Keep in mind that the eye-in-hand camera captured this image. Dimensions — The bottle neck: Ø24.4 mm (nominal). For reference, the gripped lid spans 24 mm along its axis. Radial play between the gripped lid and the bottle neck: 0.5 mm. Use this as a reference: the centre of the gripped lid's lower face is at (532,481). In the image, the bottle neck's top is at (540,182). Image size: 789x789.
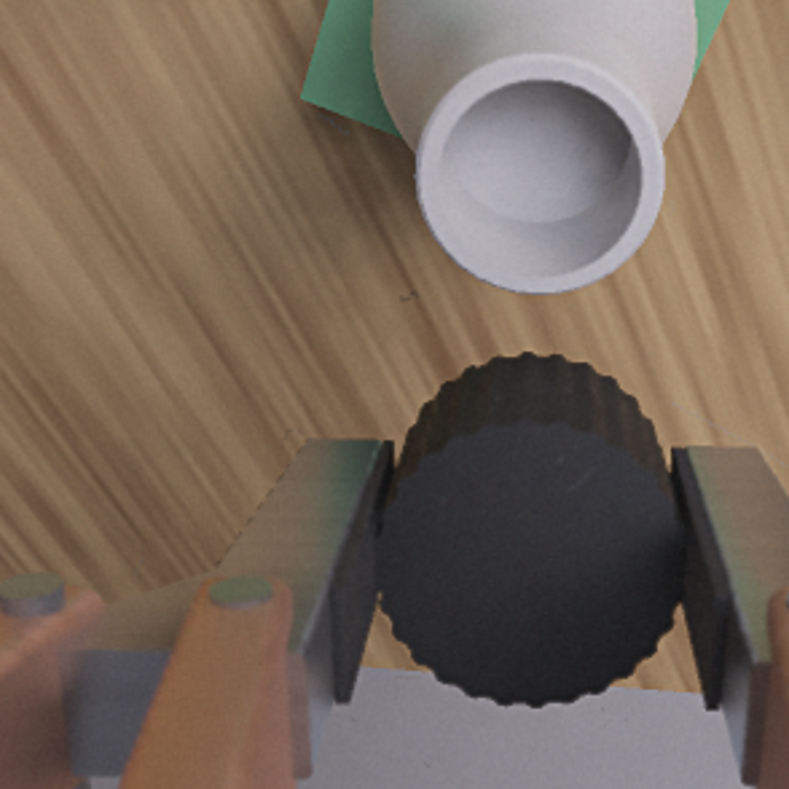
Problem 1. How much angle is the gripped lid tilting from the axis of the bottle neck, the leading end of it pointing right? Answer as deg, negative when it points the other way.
1
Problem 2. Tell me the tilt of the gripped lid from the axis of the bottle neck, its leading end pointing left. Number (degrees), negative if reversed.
-1
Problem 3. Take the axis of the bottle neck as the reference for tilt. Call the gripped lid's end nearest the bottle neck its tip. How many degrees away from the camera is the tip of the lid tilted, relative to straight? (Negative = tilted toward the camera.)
14°
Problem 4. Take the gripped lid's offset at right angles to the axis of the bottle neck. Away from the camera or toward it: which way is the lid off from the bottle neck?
away
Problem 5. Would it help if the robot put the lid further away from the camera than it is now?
No
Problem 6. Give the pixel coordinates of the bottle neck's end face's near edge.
(537,60)
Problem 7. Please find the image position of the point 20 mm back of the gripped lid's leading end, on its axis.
(531,555)
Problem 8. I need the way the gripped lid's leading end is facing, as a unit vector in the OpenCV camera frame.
[-0.01, -0.38, 0.93]
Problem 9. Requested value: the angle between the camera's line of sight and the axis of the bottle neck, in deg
21 deg
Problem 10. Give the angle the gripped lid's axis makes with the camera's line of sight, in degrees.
21 deg
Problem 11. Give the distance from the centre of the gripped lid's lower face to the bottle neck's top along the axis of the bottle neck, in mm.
3.6 mm
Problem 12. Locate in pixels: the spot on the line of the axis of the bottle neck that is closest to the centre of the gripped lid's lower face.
(541,196)
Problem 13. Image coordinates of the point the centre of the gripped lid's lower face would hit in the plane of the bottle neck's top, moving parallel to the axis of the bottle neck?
(532,463)
